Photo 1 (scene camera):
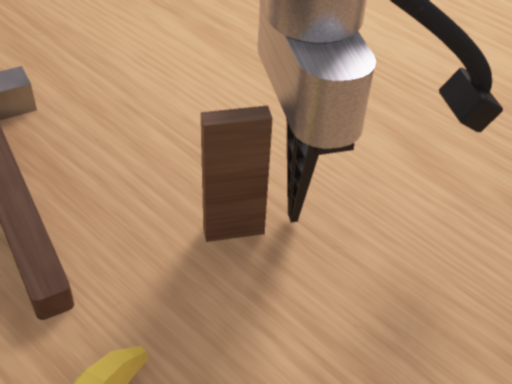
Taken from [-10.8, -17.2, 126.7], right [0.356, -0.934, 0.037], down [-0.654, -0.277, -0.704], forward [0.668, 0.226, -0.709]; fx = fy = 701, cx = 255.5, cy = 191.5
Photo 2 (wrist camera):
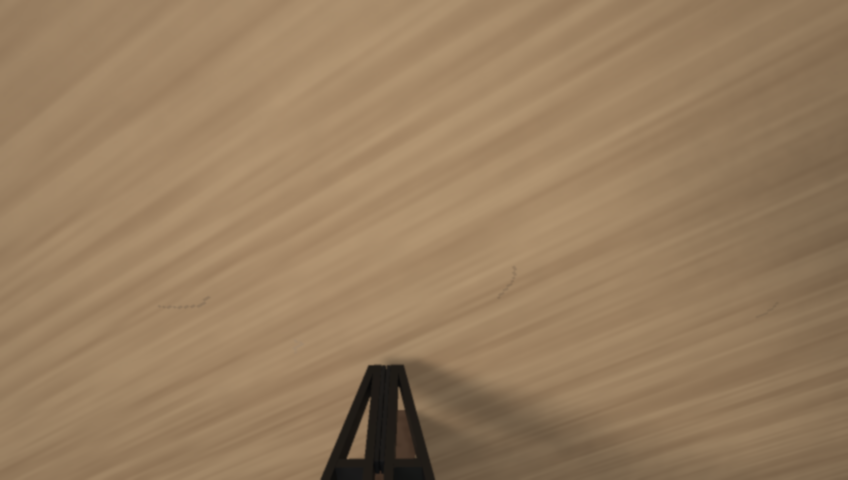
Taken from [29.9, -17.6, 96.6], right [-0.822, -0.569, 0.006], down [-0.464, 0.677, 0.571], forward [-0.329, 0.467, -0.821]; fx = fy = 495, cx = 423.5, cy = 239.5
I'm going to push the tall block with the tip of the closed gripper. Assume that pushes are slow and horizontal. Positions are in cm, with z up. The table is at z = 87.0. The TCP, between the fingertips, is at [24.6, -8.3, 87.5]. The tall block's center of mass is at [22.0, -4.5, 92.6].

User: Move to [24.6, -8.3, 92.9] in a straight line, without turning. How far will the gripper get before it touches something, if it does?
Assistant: All the way
